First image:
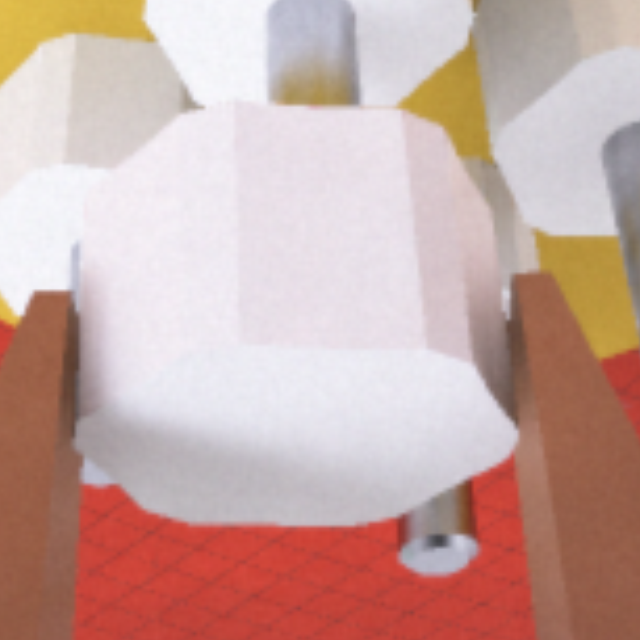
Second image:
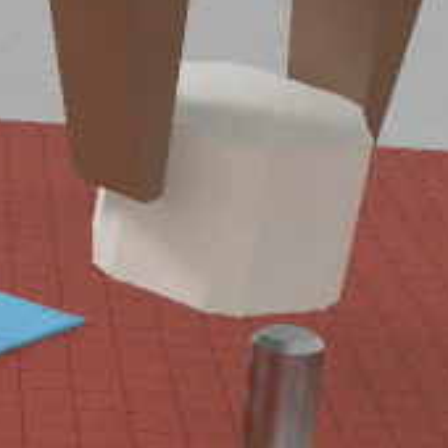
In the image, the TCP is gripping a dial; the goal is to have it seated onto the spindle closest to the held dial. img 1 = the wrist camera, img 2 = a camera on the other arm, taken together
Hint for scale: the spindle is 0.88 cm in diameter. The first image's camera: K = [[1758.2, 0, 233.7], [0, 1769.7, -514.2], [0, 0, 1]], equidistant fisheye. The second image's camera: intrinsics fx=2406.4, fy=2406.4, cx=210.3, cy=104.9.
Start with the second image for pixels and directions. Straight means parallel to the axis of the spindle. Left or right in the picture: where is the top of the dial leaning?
Right
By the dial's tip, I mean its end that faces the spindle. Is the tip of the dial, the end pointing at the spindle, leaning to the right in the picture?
No
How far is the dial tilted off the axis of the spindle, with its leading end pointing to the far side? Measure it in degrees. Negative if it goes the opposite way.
4
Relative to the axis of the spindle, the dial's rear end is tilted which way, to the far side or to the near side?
Near side
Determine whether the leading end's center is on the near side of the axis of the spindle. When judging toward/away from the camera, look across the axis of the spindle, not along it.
No
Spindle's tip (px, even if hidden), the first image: x=321, y=243
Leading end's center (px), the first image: x=287, y=214
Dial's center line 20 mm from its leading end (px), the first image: x=298, y=438
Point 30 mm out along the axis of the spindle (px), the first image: x=337, y=544
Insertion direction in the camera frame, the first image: [0.00, -0.44, 0.90]
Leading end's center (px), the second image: x=213, y=264
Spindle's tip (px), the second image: x=288, y=333
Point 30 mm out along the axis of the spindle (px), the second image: x=315, y=88
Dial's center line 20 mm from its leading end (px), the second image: x=244, y=108
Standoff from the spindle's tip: 5.8 mm
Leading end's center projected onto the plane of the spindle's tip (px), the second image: x=208, y=310
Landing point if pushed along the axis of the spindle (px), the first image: x=285, y=160
